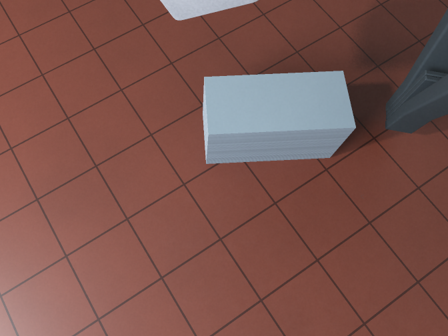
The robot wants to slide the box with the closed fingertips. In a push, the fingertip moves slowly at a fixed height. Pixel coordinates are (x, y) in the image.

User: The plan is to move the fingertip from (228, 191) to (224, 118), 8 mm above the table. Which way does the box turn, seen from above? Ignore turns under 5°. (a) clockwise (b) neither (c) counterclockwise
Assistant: a
